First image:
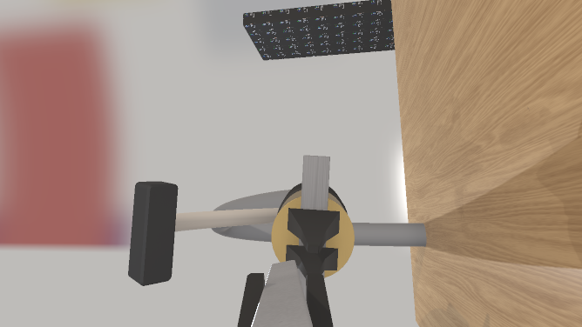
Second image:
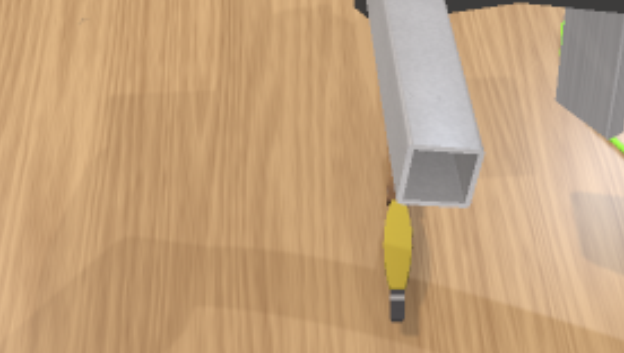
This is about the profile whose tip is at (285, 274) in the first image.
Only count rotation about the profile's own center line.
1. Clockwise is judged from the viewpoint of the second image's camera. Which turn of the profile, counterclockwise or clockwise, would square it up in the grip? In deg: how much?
11° counterclockwise
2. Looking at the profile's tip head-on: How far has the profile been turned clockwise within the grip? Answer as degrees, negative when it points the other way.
11
